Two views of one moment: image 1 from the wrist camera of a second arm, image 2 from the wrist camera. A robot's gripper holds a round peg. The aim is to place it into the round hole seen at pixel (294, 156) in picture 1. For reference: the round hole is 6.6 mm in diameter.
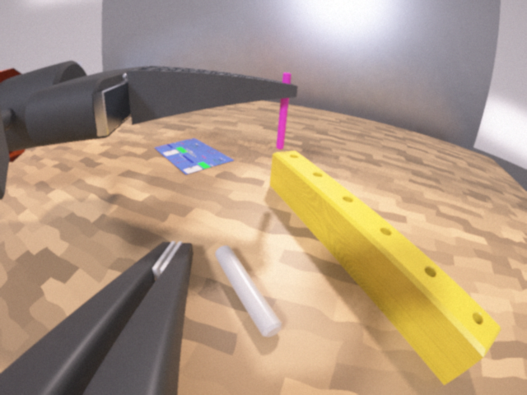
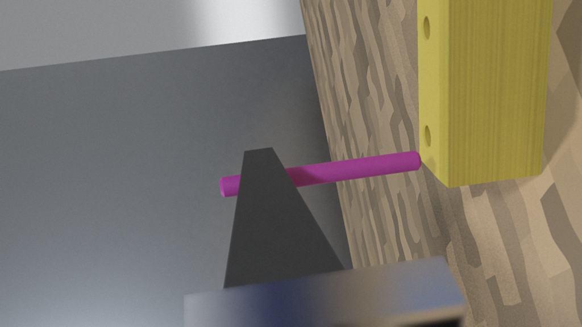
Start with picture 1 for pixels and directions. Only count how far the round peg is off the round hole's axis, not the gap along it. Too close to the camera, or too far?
Too close.
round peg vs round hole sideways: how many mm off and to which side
11.5 mm, left
